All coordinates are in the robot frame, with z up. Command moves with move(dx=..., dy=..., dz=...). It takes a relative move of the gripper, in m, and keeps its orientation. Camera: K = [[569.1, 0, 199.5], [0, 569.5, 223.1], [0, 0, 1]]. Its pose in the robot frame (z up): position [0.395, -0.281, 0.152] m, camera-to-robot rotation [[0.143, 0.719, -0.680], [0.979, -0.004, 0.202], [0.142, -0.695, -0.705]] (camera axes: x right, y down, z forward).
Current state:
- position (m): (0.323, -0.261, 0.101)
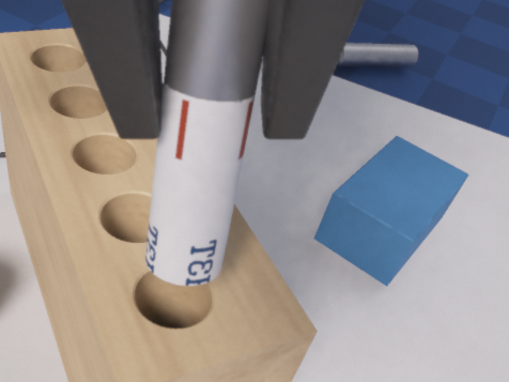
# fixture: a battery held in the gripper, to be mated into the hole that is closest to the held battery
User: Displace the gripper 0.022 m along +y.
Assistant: move(dx=0.000, dy=0.022, dz=0.000)
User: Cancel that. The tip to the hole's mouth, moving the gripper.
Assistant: move(dx=0.001, dy=-0.001, dz=-0.008)
